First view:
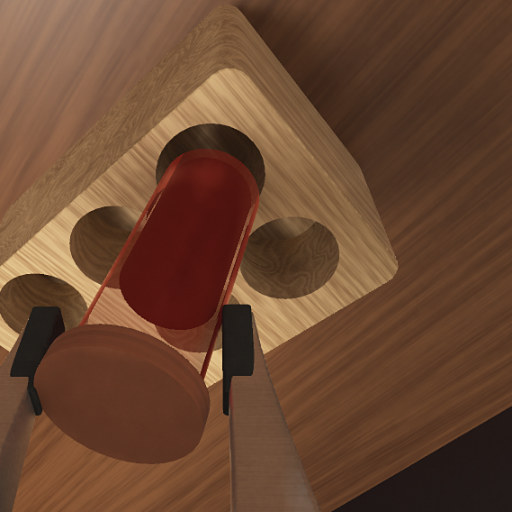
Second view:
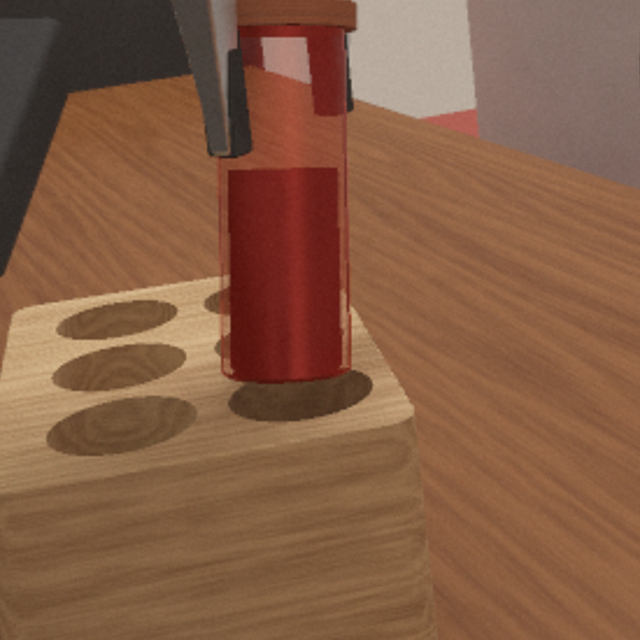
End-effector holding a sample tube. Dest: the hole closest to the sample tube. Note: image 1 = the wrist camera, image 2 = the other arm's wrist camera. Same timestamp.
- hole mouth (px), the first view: (210, 176)
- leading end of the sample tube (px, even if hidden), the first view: (210, 193)
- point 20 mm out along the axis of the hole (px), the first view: (209, 213)
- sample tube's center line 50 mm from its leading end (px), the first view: (160, 309)
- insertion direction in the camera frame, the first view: [0.04, -0.66, 0.75]
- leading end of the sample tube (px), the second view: (286, 374)
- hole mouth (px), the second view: (301, 393)
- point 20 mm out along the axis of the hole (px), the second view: (290, 303)
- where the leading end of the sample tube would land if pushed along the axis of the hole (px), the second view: (288, 392)
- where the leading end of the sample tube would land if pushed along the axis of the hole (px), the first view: (210, 186)
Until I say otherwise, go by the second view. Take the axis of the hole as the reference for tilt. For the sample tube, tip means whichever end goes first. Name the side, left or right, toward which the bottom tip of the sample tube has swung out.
left
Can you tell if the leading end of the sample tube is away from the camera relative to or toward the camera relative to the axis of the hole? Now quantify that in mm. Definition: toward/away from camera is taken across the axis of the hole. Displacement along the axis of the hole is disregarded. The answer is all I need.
away, 1.6 mm
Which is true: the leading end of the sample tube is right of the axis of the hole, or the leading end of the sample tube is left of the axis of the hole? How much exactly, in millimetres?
left, 2.5 mm
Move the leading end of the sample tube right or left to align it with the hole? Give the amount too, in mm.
right, 2.5 mm
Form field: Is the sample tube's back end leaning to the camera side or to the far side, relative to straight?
The back end leans 11° to the far side.
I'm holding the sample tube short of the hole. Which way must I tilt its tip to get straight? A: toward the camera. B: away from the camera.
B
